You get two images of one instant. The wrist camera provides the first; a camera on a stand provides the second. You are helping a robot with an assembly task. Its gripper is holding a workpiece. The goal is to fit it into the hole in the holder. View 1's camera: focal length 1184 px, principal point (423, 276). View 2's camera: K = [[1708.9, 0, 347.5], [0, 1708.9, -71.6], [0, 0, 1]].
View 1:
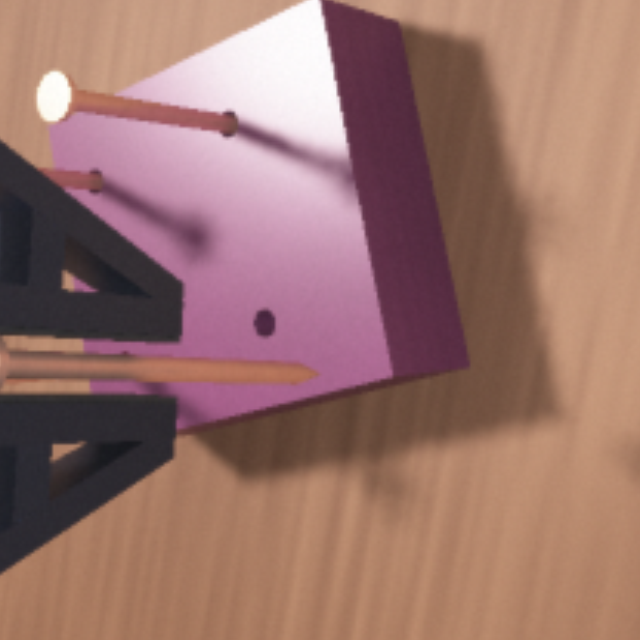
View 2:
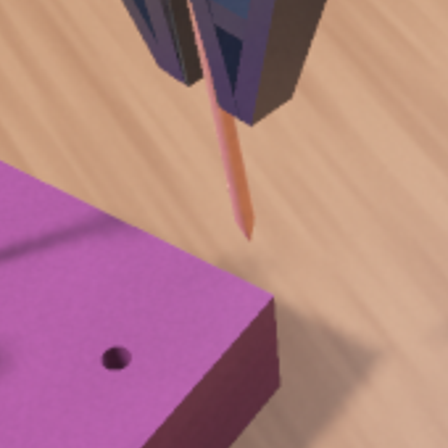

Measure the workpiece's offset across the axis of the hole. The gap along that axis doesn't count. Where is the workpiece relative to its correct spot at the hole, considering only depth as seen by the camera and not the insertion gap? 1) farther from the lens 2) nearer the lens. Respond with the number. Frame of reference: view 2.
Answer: 1

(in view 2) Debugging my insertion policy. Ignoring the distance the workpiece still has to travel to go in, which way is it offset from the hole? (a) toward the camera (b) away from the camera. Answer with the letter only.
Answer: b

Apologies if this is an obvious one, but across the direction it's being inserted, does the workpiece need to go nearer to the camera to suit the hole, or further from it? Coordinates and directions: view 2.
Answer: nearer

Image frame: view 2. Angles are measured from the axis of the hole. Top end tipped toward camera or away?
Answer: away

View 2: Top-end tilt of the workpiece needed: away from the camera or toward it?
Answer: The top end needs tilting 2° toward the camera.

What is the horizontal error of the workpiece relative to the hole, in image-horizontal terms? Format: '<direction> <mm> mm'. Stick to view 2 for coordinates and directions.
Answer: right 17 mm

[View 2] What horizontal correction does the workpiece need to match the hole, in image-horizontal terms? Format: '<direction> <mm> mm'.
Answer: left 17 mm

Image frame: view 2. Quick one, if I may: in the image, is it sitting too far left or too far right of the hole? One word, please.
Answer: right

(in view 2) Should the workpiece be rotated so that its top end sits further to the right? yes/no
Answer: yes
